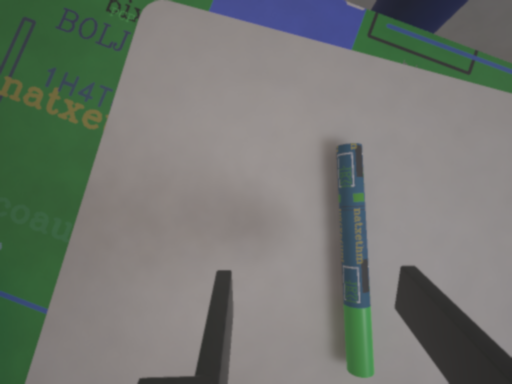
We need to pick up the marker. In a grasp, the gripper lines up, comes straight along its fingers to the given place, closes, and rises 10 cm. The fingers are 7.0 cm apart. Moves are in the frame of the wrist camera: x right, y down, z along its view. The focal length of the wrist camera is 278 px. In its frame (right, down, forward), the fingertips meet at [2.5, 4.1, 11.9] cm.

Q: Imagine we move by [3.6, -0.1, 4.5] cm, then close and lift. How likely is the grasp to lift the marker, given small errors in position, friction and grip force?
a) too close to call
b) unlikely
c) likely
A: b
